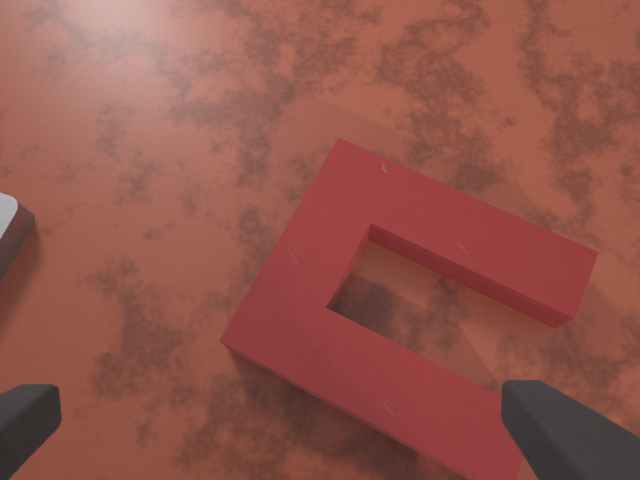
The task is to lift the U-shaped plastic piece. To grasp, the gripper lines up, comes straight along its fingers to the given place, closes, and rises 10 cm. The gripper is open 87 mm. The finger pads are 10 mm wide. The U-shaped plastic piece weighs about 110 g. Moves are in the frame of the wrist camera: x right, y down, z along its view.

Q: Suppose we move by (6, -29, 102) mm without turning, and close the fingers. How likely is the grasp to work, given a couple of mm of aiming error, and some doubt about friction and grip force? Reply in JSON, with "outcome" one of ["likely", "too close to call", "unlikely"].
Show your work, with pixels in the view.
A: Open fingertips: (201, 249) and (427, 246)
Their height above the table: 10 mm
Way in: a finger hits the U-shaped plastic piece at (447, 258).
Answer: {"outcome": "unlikely"}

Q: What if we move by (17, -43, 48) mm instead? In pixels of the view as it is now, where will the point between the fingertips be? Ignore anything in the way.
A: (351, 200)

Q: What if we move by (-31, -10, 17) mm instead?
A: (148, 336)

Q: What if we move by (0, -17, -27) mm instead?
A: (266, 342)

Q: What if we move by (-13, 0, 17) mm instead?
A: (228, 380)

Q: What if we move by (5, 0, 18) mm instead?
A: (309, 378)
